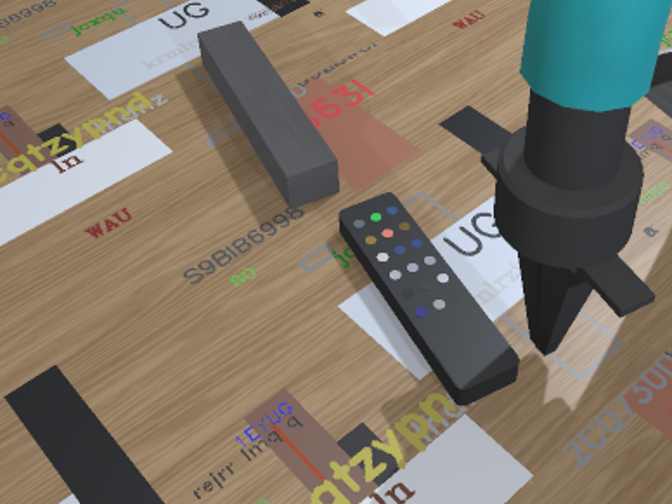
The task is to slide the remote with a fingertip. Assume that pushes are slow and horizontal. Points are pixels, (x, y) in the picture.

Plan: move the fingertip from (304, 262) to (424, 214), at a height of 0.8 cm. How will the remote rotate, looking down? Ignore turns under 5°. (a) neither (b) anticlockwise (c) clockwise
c
